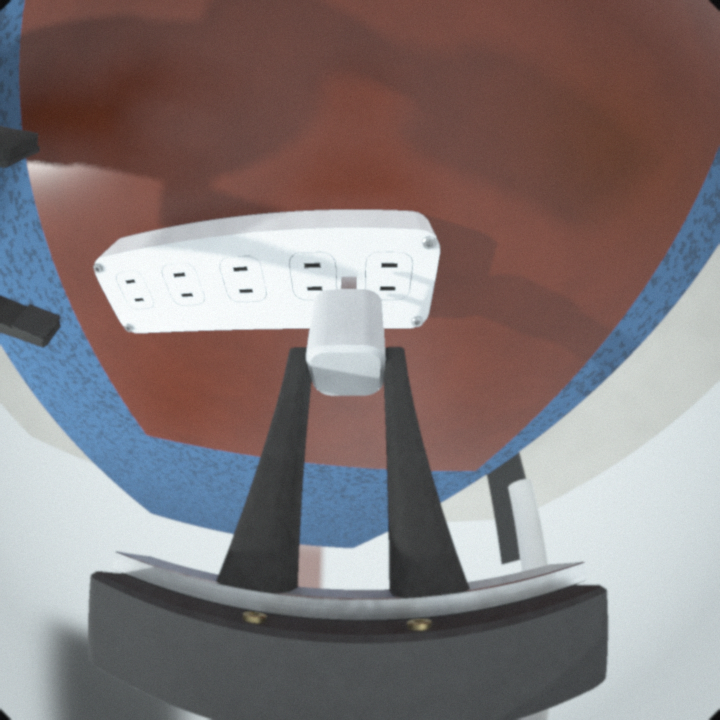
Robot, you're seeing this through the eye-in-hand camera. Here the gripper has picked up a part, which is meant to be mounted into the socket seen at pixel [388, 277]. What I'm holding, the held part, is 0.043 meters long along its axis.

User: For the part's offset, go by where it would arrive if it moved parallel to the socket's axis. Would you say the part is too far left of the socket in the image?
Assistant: Yes
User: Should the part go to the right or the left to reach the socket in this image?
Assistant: The right
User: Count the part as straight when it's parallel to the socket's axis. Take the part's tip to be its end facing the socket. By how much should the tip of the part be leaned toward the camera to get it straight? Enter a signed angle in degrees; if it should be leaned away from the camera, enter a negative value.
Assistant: -7.0°
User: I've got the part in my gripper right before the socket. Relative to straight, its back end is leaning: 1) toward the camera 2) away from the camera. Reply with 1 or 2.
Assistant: 2
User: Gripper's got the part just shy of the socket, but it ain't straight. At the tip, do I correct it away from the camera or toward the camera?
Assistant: Away
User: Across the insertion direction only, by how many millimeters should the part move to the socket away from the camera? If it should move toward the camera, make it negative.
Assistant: +3 mm
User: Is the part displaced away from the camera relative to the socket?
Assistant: No
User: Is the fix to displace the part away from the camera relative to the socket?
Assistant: Yes
